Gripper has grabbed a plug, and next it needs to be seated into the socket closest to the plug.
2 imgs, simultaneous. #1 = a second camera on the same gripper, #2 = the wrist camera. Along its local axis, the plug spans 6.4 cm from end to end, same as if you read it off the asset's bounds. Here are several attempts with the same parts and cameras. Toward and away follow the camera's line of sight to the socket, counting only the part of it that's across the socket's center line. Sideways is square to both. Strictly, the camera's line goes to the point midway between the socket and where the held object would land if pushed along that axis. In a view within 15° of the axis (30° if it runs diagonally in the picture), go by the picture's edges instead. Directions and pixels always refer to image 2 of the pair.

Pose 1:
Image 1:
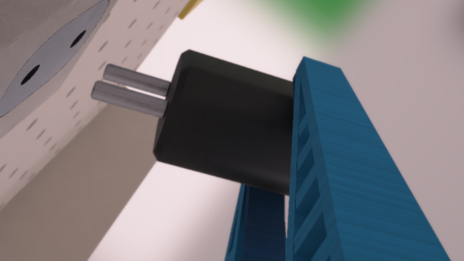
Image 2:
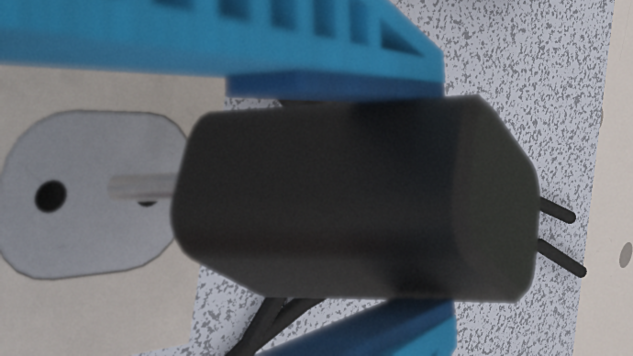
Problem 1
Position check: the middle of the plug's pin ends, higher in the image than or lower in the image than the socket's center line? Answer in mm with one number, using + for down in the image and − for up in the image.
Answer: -1
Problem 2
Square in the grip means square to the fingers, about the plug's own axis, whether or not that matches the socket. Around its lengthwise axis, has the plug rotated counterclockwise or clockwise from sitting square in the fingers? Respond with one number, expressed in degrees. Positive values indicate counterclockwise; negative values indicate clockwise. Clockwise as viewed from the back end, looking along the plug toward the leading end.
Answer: -25
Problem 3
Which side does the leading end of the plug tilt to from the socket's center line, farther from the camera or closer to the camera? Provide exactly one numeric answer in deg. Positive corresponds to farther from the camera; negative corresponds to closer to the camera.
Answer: -9
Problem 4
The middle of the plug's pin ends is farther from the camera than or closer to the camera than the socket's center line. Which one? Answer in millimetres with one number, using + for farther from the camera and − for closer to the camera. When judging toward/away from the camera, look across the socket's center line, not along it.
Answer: 2
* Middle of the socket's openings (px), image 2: (102, 194)
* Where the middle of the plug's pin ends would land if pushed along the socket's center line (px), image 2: (115, 193)
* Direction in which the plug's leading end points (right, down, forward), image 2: [-0.92, 0.05, 0.38]

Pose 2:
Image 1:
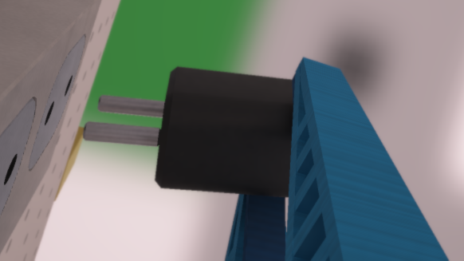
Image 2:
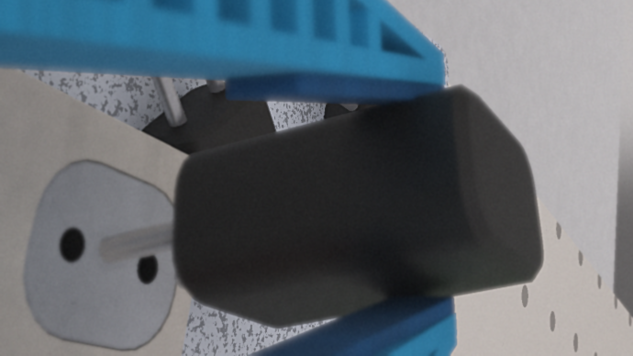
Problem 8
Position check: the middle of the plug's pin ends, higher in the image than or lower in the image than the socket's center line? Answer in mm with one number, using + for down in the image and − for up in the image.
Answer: 1
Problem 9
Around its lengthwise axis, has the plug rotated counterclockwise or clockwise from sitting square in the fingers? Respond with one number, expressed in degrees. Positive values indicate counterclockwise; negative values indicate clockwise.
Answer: -22
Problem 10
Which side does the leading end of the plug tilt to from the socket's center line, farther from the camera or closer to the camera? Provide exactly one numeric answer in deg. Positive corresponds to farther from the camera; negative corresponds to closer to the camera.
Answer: -2
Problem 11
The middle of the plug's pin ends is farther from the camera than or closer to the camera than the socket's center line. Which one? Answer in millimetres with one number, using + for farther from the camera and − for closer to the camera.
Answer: -2
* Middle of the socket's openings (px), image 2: (112, 257)
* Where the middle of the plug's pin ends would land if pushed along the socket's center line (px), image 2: (104, 264)
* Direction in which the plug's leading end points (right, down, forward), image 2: [-0.92, 0.23, 0.30]

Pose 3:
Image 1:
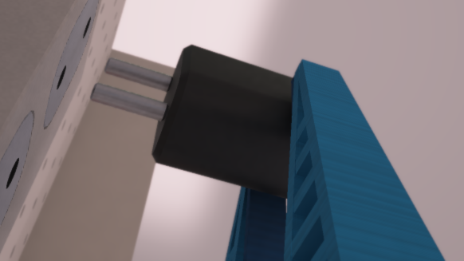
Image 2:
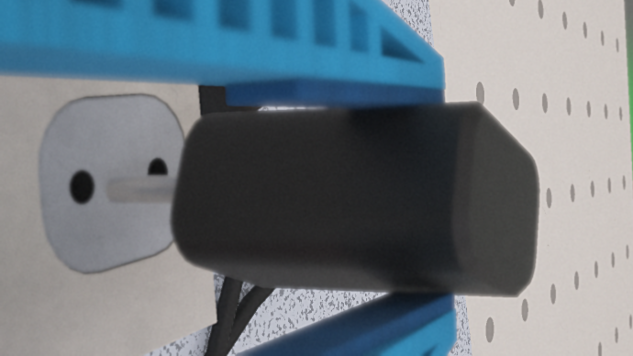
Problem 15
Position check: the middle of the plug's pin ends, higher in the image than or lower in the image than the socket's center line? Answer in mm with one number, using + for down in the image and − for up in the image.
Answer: 4
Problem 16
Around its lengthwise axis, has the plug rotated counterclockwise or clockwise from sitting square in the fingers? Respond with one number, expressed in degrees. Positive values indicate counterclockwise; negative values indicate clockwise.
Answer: -19
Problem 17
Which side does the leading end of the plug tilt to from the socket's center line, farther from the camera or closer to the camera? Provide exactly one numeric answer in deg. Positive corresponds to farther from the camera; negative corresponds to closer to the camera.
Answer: 0
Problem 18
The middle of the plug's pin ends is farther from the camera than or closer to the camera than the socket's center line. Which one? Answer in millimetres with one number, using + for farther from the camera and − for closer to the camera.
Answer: -1
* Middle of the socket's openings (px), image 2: (122, 179)
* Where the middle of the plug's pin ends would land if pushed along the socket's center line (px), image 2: (117, 205)
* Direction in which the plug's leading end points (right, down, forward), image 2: [-0.92, 0.04, 0.38]
